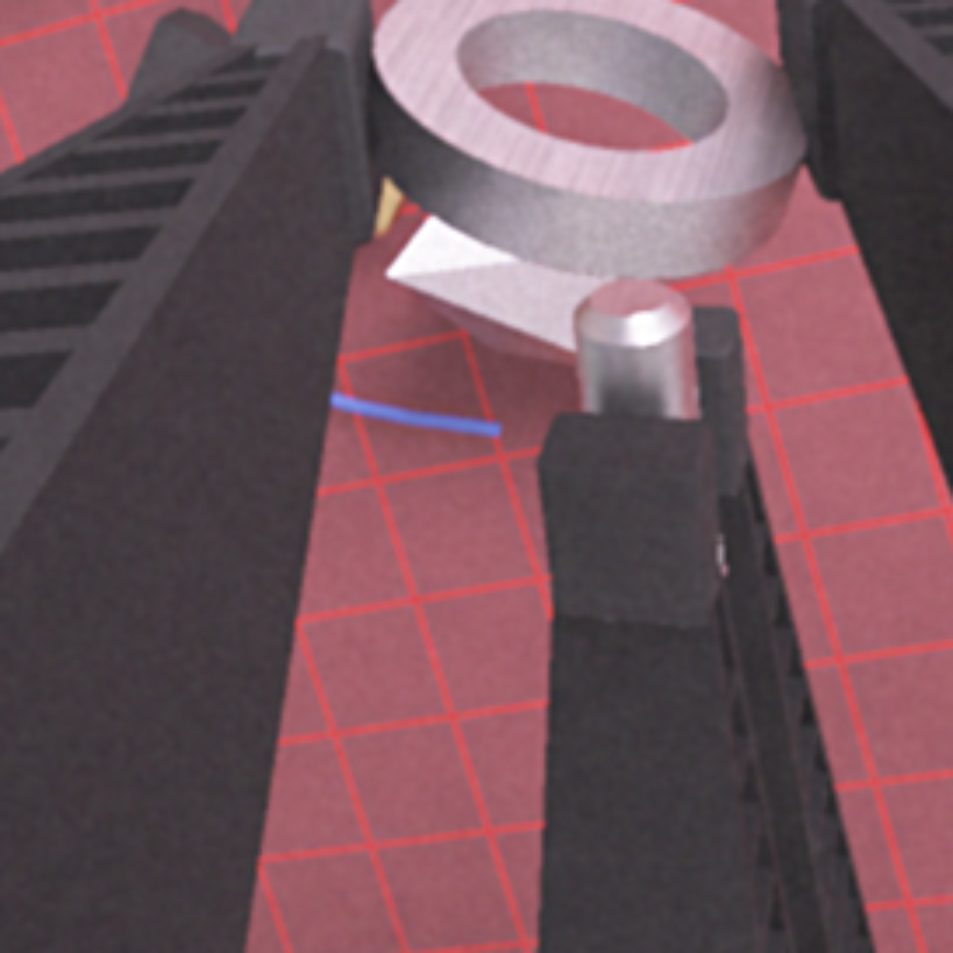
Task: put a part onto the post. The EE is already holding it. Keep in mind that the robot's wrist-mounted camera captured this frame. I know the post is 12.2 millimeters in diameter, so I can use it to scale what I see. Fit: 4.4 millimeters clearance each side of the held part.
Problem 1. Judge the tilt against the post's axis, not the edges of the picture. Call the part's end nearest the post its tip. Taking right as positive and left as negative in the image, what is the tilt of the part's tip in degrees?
-16.9°

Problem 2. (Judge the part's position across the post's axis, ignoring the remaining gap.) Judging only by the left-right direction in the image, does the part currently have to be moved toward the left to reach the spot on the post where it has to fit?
No

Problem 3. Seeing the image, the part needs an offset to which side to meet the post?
The right

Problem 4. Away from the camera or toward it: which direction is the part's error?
Toward the camera.

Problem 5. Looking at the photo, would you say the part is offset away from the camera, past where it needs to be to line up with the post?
No

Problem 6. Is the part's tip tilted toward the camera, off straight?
No.

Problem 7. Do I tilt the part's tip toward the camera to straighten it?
Yes.
